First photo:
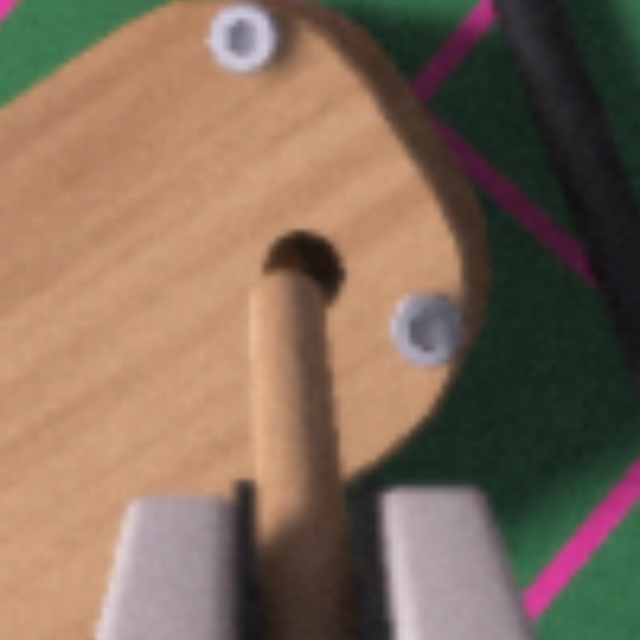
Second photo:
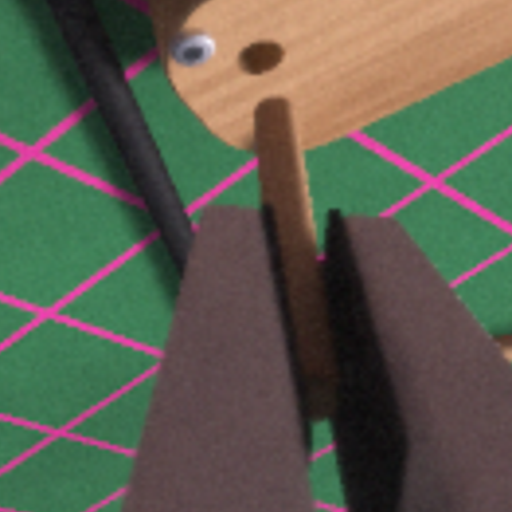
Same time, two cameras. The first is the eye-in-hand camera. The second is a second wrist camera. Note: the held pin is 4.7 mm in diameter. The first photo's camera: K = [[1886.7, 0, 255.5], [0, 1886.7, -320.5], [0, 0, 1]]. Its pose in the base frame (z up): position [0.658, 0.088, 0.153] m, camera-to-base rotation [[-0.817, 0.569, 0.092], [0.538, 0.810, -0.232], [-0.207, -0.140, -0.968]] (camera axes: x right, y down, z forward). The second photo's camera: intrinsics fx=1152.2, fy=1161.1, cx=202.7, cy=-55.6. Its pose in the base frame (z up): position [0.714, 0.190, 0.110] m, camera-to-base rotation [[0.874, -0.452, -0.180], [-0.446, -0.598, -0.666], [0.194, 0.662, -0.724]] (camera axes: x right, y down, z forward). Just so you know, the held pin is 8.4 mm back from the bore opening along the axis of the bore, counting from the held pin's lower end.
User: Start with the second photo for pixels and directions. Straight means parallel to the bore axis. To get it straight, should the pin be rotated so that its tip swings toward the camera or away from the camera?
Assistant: Toward the camera
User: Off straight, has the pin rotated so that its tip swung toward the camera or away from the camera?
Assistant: Away from the camera
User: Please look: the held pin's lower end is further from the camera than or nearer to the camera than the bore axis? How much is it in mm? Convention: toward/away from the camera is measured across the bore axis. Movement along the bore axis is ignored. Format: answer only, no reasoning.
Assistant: nearer, 1 mm
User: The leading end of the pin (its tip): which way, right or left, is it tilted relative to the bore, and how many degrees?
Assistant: Right, 5°
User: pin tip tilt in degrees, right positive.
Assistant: 5
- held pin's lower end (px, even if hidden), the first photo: (286, 301)
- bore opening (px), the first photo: (303, 273)
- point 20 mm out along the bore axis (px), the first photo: (239, 331)
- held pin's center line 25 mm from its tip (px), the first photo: (304, 563)
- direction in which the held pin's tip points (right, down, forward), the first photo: [-0.02, -0.20, 0.98]
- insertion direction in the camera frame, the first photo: [0.21, 0.14, 0.97]
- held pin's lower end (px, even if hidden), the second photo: (274, 113)
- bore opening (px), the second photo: (260, 57)
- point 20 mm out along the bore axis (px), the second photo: (306, 204)
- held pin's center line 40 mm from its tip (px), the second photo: (307, 381)
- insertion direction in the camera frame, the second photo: [-0.19, -0.66, 0.72]
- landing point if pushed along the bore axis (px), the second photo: (256, 56)
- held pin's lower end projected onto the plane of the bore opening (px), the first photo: (310, 279)
